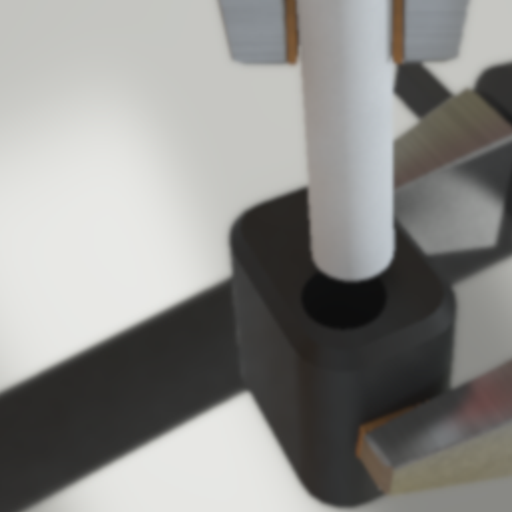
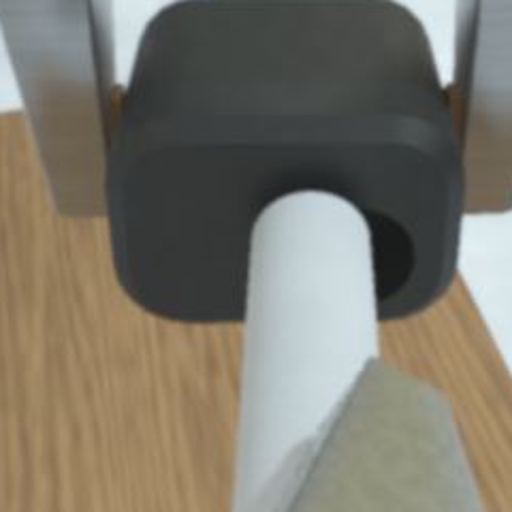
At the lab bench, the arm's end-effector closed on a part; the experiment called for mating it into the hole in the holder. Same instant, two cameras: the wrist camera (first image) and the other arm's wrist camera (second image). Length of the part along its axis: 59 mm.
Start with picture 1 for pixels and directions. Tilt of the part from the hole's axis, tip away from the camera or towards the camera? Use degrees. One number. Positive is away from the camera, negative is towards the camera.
-1

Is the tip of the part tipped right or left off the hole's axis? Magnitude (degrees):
1° right

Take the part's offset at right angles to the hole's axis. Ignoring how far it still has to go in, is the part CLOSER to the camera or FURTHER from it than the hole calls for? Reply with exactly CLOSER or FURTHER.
FURTHER

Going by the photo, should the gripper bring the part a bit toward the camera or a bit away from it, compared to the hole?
A bit toward the camera, 6.2 mm.

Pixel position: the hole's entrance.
(343, 296)

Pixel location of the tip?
(352, 250)

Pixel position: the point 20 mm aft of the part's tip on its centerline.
(349, 142)

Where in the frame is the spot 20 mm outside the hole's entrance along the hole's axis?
(342, 190)

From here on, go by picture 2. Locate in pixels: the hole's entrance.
(356, 259)

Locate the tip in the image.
(310, 242)

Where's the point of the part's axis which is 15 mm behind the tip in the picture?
(311, 336)

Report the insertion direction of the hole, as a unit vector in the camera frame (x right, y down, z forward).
[-0.01, -0.54, 0.84]

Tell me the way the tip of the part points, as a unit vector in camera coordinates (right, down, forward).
[0.01, -0.55, 0.83]

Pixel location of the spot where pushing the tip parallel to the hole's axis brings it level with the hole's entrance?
(309, 226)

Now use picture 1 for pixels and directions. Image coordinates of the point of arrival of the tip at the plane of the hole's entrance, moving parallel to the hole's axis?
(352, 264)

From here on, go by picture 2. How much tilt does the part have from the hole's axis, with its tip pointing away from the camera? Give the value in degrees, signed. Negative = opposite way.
-1
